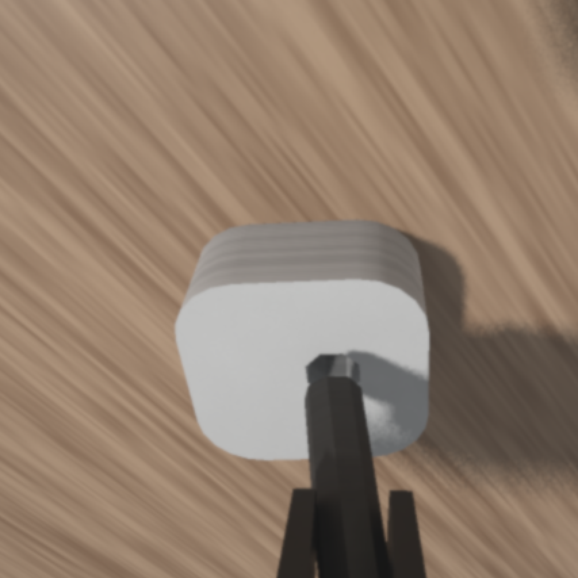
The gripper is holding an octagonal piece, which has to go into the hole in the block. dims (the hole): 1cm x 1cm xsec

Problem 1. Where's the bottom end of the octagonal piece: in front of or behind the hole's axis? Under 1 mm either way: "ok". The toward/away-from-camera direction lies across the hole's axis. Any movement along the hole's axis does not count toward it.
In front
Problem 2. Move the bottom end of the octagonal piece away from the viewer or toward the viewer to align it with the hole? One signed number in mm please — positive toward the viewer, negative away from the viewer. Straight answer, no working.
-3
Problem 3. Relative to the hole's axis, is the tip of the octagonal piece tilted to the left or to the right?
Left
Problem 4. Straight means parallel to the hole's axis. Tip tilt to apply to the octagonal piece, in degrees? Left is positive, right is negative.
-7.9°
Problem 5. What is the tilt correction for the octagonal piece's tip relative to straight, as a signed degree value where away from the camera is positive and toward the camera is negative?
+7.0°
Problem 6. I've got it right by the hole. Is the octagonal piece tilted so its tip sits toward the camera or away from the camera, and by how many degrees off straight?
Tip toward the camera, 7.0°
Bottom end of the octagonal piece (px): [332, 391]
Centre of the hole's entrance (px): [333, 373]
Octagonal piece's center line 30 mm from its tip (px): [353, 572]
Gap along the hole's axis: 7 mm
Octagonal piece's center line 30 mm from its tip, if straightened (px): [324, 559]
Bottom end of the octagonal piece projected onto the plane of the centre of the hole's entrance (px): [334, 361]
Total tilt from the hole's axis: 10.6°
